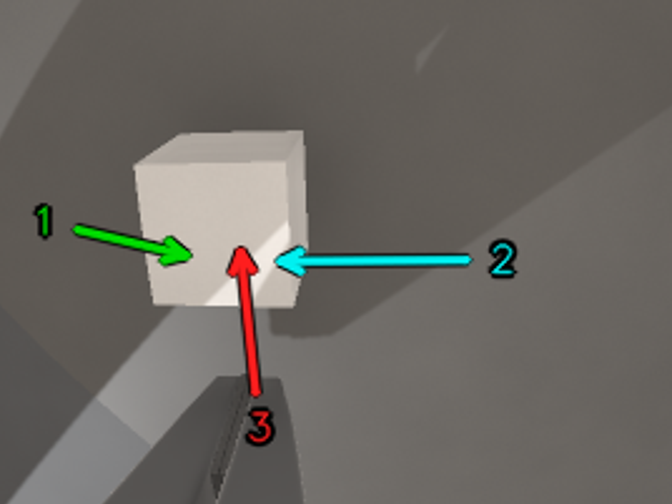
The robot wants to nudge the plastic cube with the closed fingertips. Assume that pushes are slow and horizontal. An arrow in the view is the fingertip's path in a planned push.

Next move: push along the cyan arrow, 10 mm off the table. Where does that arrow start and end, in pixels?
From (466, 260) to (281, 261)

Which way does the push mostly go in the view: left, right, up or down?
left

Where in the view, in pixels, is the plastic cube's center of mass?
(230, 213)

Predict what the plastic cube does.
It slides, and turns clockwise by about 35° (seen from above).
